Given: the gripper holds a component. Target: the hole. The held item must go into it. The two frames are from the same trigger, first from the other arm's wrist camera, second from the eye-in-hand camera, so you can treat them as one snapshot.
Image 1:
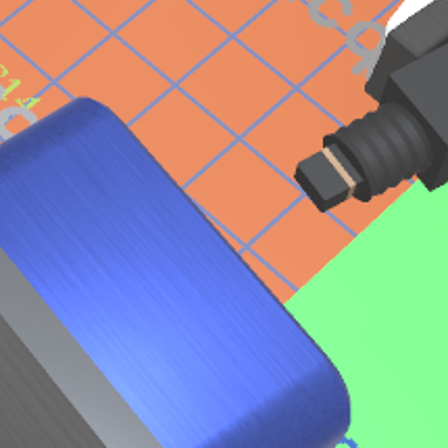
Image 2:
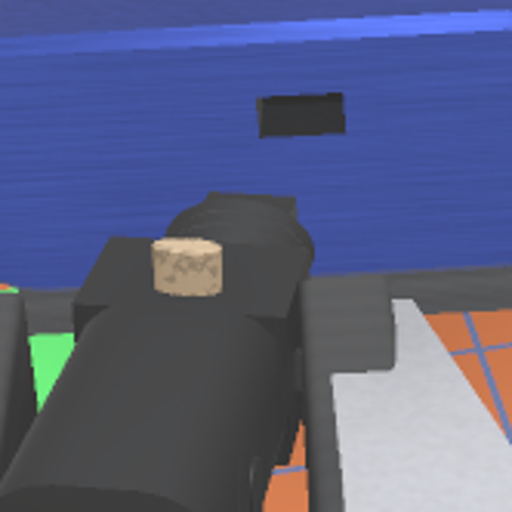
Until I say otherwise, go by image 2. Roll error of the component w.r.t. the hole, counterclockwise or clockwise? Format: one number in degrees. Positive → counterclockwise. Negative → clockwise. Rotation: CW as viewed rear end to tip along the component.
-3.6

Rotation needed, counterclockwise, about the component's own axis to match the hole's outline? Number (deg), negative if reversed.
3.6

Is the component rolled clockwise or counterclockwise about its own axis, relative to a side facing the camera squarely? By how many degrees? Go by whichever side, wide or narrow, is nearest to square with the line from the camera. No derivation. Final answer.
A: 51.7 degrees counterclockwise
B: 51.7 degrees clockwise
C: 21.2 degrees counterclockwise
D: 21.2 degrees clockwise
C

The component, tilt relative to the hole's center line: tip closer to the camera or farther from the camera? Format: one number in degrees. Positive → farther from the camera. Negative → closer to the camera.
5.4

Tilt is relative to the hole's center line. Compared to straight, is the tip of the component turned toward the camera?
No

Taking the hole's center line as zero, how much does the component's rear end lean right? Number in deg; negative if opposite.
-7.5

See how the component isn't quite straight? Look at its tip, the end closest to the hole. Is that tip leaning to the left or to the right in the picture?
Right

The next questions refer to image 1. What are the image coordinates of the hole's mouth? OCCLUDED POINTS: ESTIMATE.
(192, 241)

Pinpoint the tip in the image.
(308, 188)

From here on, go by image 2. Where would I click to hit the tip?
(253, 212)

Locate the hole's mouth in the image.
(301, 115)

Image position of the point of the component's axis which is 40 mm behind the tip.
(142, 482)

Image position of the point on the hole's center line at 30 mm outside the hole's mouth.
(289, 295)

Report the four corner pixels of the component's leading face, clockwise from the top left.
(208, 190), (297, 195), (297, 235), (210, 229)

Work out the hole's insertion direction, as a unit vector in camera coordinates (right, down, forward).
[-0.03, -0.54, 0.84]

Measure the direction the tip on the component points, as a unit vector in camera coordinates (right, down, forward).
[0.09, -0.44, 0.89]

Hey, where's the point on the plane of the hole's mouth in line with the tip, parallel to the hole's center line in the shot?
(264, 104)

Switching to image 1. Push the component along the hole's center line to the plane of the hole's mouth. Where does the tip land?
(208, 253)

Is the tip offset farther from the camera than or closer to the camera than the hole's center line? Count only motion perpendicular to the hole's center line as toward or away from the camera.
Closer

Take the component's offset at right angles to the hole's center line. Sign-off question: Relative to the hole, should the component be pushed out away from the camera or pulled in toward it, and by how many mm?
Out away from the camera, 2.3 mm

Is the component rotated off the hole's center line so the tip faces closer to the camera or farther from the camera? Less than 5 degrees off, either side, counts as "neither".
Farther

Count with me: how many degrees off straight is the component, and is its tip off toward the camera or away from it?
8.2 degrees, away from the camera.
